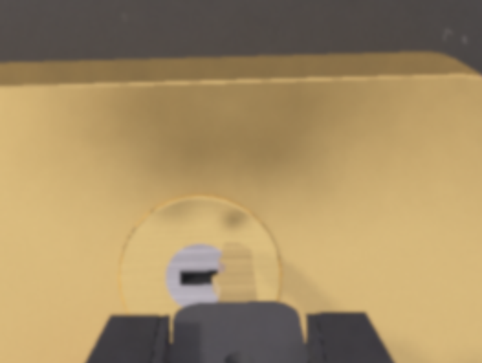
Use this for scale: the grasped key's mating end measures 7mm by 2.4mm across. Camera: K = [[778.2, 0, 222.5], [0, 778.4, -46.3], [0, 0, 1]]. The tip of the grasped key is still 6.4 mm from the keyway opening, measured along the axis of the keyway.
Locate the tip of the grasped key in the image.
(230, 248)
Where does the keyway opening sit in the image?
(200, 277)
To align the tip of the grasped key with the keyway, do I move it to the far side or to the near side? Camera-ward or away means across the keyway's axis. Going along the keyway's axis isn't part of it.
Far side
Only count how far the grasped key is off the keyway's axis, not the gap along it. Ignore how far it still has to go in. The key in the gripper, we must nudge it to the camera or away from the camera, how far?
Away from the camera, 8.5 mm.
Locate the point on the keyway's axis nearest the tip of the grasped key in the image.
(199, 294)
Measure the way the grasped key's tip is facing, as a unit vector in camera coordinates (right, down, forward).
[-0.02, -0.09, 1.00]
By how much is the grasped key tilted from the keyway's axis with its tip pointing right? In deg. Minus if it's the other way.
-1.2
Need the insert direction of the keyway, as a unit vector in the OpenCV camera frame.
[0.00, -0.04, 1.00]
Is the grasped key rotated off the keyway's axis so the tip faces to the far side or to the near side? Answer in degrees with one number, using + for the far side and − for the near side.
-2.5
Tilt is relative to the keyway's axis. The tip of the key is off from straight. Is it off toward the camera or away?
toward
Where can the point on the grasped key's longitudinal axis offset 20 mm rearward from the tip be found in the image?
(235, 308)
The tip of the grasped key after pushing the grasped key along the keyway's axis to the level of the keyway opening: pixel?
(230, 233)
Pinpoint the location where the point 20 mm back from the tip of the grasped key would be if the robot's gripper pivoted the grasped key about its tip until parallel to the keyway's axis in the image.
(232, 303)
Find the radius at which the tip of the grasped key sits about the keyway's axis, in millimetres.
10.1
